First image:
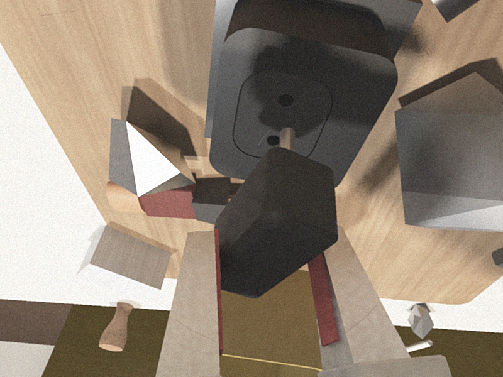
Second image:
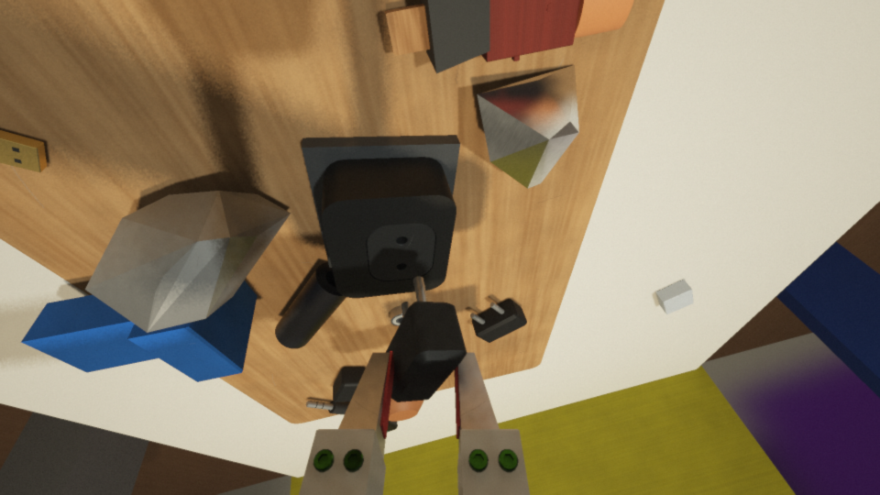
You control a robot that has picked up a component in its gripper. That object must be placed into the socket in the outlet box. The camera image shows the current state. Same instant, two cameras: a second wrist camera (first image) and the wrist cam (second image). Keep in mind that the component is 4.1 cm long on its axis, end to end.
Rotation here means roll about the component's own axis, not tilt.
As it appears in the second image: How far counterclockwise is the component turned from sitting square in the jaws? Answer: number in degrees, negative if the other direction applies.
-21
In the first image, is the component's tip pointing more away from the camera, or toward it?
Away
